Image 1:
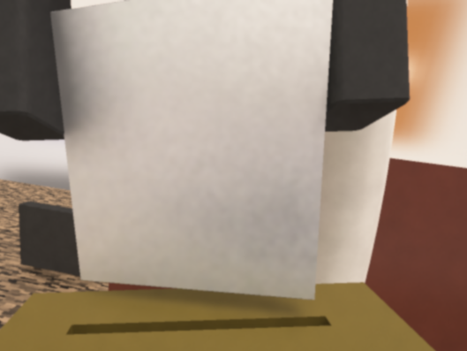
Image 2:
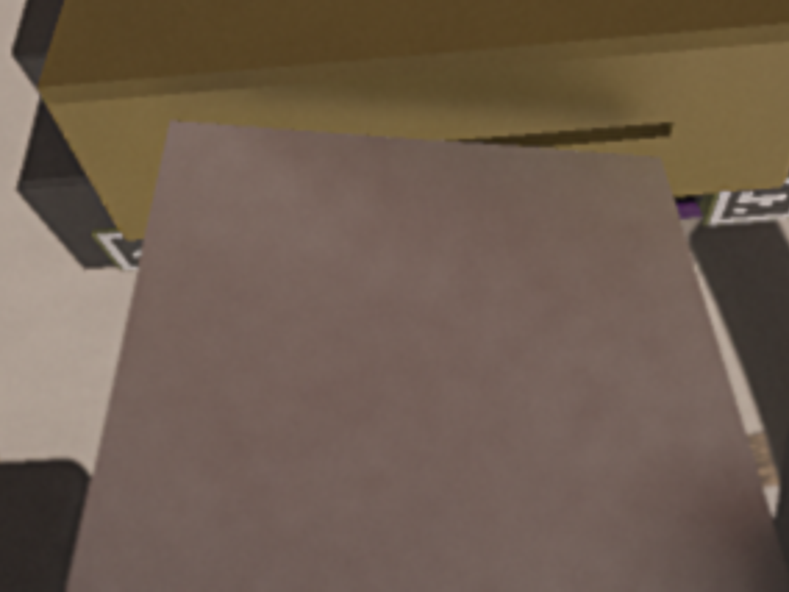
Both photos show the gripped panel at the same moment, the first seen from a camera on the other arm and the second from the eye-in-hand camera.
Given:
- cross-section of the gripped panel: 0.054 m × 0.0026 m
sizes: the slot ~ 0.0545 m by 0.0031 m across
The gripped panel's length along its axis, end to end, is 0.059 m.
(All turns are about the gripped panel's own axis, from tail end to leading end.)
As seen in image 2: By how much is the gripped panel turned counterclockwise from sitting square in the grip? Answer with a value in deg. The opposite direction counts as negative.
-11
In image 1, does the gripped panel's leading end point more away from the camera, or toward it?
Away
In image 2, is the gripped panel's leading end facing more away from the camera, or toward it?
Away
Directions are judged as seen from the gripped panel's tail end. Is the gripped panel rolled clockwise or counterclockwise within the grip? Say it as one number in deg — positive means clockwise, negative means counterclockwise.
11
